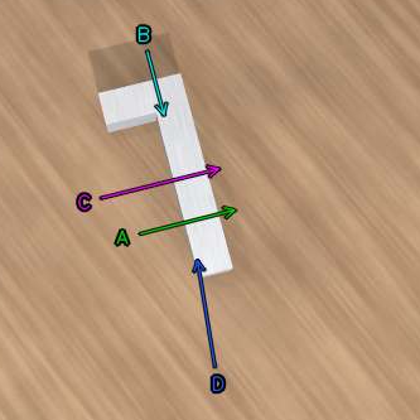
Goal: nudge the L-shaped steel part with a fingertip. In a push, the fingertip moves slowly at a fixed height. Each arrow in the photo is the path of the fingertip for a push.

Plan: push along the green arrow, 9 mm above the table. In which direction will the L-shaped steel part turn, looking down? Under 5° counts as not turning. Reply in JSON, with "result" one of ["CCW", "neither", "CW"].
{"result": "CCW"}

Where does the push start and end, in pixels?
From (140, 233) to (234, 210)
